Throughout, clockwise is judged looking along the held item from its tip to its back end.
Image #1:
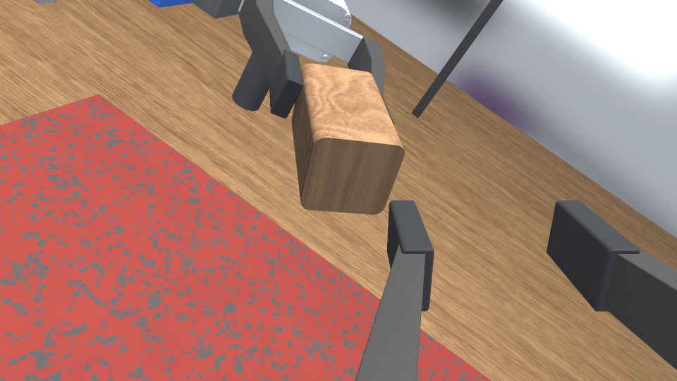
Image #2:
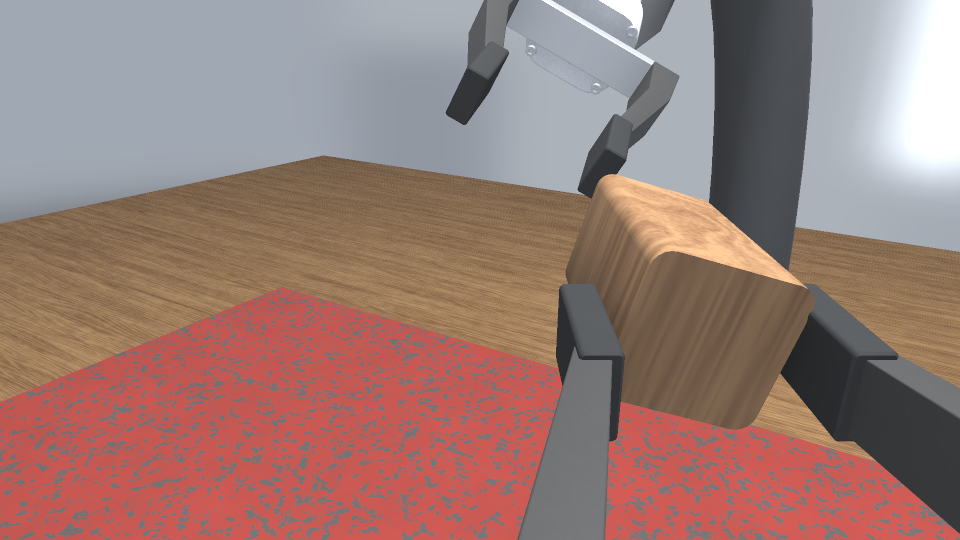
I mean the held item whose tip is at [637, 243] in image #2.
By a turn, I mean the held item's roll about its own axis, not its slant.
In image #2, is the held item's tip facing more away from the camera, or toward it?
Away
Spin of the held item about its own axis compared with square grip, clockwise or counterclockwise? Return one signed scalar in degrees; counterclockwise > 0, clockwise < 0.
+16
